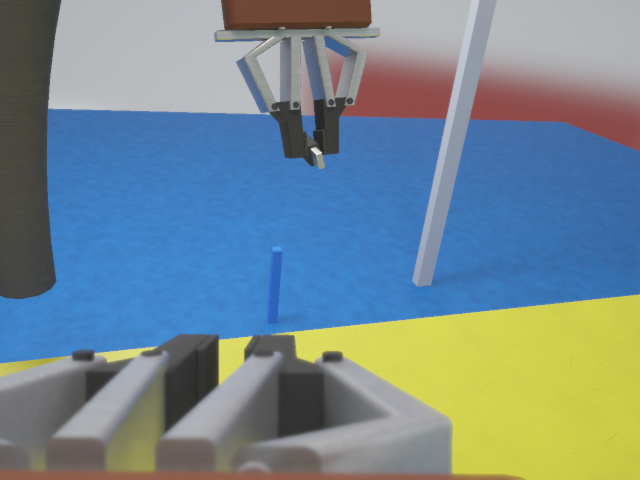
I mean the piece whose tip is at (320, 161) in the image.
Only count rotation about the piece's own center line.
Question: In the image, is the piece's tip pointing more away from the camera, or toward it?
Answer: Toward
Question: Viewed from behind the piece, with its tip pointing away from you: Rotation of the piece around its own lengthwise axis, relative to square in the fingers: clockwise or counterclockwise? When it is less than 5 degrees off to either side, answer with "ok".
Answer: Clockwise
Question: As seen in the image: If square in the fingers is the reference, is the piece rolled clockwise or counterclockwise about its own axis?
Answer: Counterclockwise
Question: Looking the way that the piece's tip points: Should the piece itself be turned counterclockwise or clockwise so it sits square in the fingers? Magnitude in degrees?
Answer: 15 degrees counterclockwise
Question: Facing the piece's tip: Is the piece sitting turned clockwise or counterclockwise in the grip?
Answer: Counterclockwise
